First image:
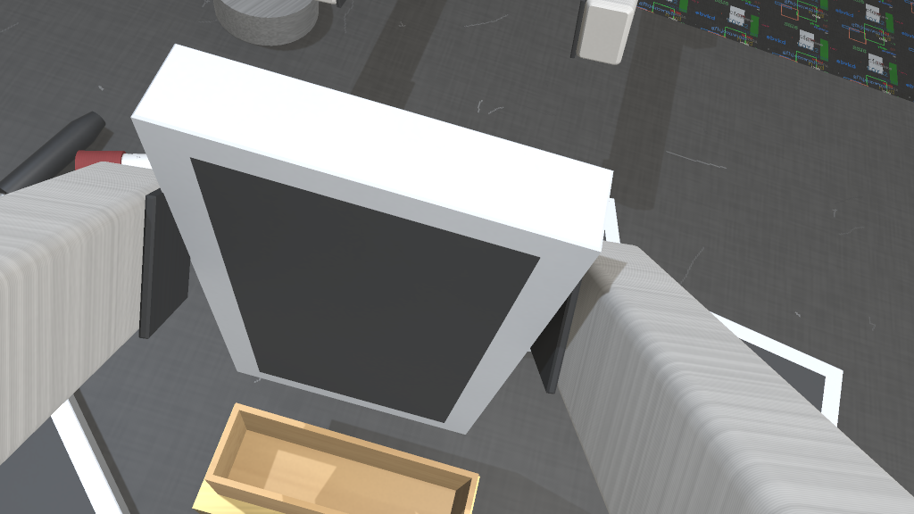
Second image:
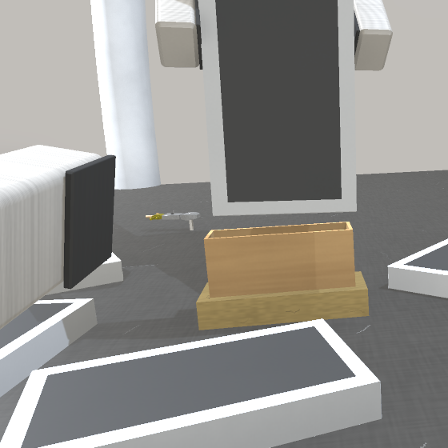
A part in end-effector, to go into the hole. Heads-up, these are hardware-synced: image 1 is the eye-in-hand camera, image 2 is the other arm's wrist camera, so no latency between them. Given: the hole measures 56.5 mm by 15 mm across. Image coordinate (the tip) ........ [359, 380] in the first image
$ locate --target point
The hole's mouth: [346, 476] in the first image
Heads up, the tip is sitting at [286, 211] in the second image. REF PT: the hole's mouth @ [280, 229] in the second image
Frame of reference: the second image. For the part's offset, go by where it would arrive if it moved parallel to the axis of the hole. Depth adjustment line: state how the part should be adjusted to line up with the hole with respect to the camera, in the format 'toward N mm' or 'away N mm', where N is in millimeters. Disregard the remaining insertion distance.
away 19.3 mm

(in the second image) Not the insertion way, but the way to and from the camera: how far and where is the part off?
19.3 mm too close to the camera

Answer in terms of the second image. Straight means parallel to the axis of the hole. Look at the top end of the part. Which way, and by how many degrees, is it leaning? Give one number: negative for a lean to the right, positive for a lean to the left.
-2°

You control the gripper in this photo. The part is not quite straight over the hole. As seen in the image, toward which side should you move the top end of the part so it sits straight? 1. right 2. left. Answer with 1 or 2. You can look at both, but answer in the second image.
2

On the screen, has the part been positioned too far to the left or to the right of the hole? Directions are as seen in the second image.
It has been positioned too far to the right.

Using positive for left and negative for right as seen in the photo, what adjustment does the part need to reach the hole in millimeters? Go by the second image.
+2.9 mm

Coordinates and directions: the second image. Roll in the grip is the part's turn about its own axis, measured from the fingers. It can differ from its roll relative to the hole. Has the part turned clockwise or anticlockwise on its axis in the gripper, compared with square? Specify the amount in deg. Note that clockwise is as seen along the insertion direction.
8° clockwise
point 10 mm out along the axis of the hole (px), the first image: [348, 469]
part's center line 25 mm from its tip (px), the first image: [363, 342]
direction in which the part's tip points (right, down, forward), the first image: [-0.15, 0.45, 0.88]
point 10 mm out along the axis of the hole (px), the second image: [278, 206]
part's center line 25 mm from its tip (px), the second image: [283, 145]
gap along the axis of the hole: 10.8 mm
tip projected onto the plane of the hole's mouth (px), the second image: [288, 239]
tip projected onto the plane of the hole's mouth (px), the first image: [356, 392]
